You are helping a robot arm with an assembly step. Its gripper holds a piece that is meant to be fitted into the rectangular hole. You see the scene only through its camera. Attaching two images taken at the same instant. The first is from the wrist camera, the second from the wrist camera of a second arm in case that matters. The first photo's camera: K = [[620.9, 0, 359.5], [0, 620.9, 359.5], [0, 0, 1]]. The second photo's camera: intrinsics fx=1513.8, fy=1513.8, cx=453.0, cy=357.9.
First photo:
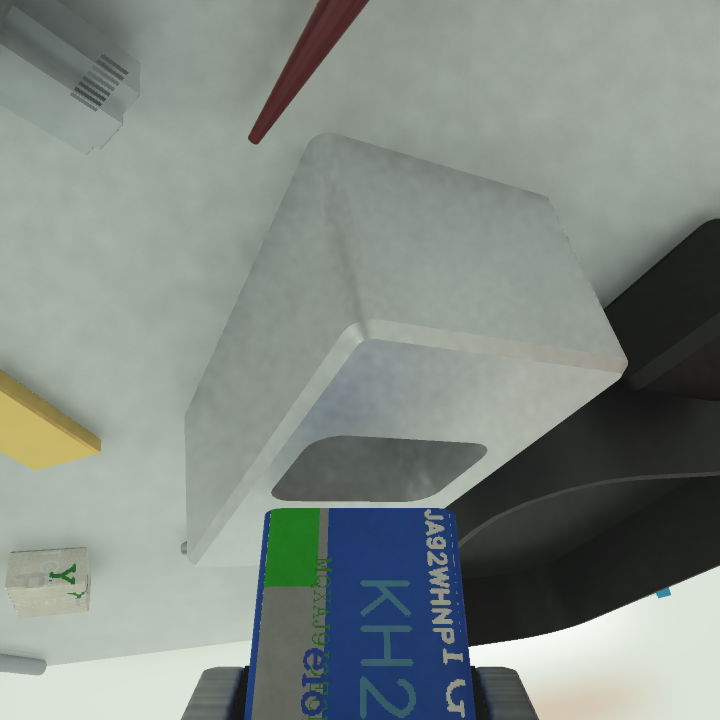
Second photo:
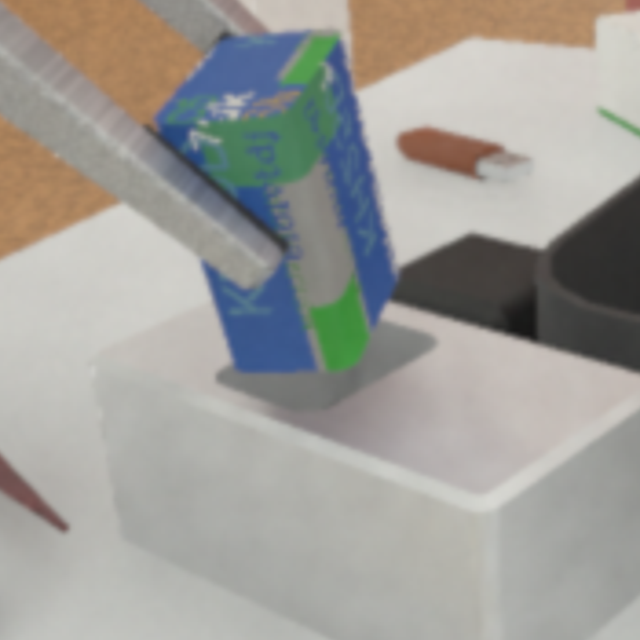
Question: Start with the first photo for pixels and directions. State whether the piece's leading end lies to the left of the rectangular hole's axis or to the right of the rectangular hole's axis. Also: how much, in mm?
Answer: left, 5 mm

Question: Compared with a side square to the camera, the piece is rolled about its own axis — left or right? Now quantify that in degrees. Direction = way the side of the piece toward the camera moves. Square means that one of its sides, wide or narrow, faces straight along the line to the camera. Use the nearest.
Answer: 0°

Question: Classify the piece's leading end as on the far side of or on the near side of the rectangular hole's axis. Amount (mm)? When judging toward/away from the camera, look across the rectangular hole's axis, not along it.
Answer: far side, 1 mm

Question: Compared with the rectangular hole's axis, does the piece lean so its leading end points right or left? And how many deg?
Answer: right, 9°

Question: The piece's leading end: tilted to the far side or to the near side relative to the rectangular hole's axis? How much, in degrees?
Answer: far side, 6°

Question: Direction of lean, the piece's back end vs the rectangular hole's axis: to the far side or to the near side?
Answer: near side

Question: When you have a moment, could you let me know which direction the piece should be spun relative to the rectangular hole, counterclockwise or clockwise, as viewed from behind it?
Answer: Clockwise
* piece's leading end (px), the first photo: (360, 535)
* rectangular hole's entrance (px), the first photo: (379, 473)
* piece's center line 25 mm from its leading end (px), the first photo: (360, 702)
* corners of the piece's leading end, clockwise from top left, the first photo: (262, 508), (457, 508), (443, 558), (276, 558)
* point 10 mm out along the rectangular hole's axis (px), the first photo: (390, 528)
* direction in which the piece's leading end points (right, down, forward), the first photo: [0.00, -0.78, 0.62]
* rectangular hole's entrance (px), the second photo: (328, 358)
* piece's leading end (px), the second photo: (319, 318)
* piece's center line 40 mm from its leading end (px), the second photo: (257, 96)
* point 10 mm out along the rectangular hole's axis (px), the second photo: (323, 305)
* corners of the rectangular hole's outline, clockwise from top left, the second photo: (201, 378), (343, 307), (450, 339), (310, 418)
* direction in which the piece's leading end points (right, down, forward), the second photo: [0.18, 0.82, 0.55]
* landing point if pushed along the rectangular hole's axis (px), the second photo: (324, 372)
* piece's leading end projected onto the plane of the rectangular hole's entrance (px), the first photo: (350, 480)
